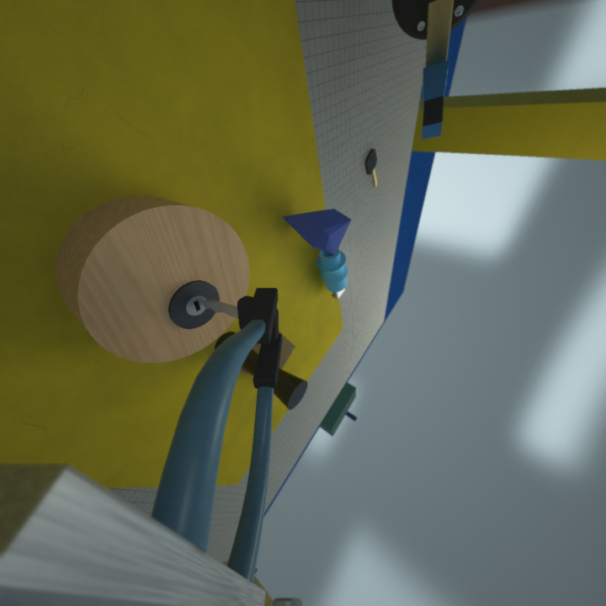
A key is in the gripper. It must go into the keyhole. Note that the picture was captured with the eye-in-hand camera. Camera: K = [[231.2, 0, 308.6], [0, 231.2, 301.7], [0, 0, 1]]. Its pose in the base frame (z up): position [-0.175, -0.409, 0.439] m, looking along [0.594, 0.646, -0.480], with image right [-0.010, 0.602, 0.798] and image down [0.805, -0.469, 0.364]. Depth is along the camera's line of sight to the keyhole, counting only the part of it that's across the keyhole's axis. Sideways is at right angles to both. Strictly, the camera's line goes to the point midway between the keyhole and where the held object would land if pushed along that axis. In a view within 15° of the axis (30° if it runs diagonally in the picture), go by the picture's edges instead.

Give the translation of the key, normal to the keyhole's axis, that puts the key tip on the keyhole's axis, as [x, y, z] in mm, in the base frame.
[0.0, -4.2, 0.0]

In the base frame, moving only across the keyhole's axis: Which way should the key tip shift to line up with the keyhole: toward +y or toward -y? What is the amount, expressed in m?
-y, 0.0042 m

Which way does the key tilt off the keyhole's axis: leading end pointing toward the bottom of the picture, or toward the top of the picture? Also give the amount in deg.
down, 11.7°

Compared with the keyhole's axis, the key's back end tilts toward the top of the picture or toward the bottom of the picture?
up

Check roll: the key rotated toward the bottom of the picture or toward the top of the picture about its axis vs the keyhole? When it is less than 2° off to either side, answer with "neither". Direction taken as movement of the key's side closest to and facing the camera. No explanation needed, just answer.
up

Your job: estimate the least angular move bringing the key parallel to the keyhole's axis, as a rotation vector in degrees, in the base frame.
[13, 1, 0]

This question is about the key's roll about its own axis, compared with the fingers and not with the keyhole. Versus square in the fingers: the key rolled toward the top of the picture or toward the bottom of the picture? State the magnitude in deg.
up, 8.5°

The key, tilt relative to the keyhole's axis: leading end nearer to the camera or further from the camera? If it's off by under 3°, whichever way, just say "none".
nearer

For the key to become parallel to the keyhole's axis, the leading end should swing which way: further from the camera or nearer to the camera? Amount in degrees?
further, 6.3°

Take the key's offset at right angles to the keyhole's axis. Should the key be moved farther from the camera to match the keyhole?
No

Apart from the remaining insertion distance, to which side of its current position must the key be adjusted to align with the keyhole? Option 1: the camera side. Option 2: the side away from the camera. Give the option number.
1

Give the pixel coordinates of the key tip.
(204, 302)

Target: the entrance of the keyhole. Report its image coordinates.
(197, 305)

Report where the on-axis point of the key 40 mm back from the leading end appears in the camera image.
(261, 320)

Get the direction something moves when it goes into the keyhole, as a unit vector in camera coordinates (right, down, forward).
[-0.80, -0.36, 0.48]

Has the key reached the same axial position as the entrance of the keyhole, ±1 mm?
yes

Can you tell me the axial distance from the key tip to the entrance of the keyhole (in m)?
0.0005 m

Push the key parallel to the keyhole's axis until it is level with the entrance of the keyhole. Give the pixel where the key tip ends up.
(203, 302)

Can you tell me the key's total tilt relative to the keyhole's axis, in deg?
13.3°
